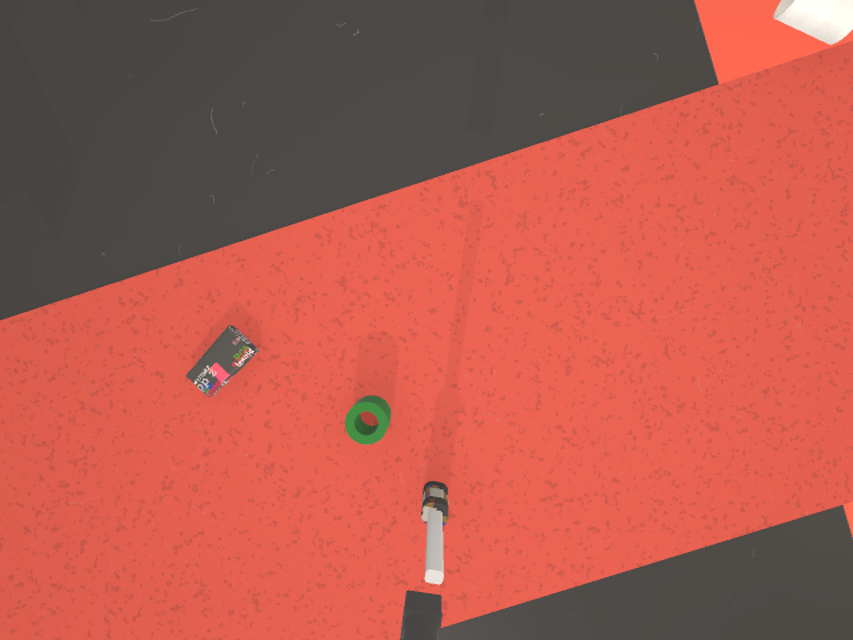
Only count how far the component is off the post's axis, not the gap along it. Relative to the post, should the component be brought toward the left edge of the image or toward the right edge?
It should be brought toward the right edge.
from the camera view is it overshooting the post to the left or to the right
to the left
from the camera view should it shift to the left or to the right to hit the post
to the right
